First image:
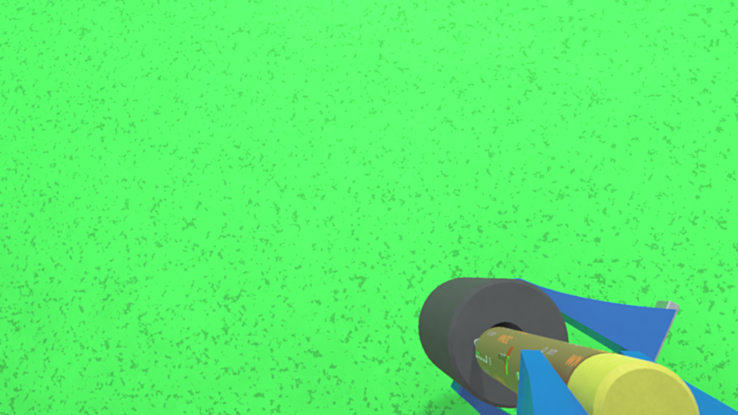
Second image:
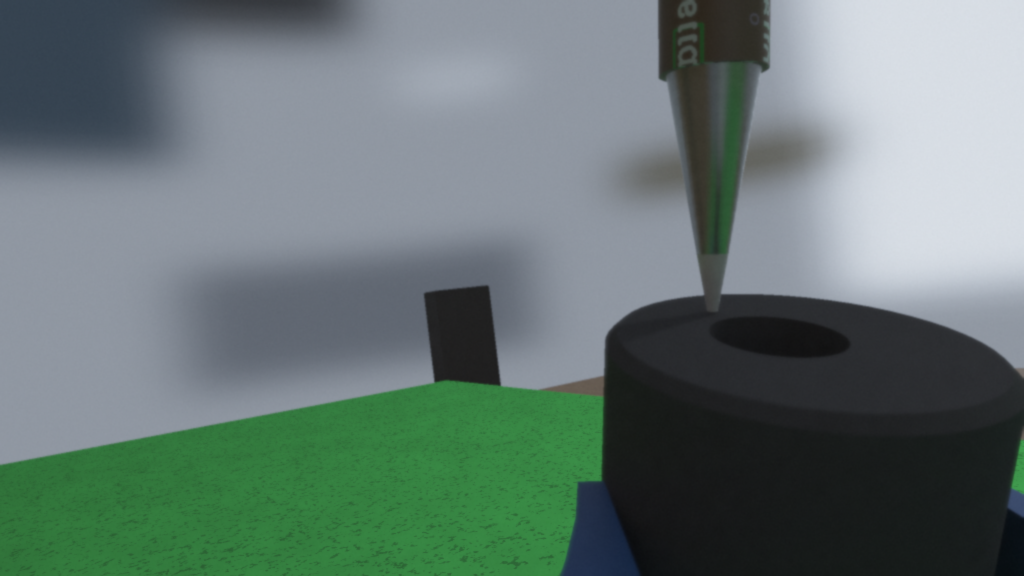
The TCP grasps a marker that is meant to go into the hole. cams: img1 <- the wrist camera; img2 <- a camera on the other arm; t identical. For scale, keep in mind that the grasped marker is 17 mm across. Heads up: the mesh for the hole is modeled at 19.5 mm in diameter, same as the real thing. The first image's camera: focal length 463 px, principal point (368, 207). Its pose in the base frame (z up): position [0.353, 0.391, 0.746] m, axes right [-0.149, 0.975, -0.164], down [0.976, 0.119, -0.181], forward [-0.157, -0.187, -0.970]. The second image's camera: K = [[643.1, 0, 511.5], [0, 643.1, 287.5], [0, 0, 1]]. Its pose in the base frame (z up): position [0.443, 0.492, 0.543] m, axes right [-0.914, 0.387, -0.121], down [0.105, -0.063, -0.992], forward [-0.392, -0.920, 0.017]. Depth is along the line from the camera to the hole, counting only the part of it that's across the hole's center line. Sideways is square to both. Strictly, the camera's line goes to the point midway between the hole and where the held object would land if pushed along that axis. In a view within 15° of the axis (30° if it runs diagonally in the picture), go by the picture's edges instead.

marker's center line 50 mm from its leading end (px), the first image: (510, 356)
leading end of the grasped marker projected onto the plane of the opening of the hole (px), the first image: (475, 341)
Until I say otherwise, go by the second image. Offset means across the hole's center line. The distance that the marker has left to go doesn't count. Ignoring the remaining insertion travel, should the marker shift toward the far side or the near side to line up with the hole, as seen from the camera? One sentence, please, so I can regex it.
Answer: It should shift toward the near side.
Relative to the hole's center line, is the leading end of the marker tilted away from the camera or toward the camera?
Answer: toward
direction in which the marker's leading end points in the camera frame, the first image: [0.01, 0.19, 0.98]
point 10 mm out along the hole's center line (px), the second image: (783, 269)
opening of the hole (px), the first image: (506, 345)
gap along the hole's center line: 0.3 mm
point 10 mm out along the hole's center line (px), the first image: (515, 348)
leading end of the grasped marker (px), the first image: (475, 341)
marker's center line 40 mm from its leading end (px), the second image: (712, 63)
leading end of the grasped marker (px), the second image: (712, 311)
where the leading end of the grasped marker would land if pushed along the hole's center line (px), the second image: (712, 312)
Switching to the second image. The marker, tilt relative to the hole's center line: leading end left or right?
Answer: right
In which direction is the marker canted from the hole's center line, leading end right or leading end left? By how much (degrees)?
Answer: right, 3.9 deg
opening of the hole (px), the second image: (777, 335)
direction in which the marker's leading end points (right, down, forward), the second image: [0.03, 0.99, 0.11]
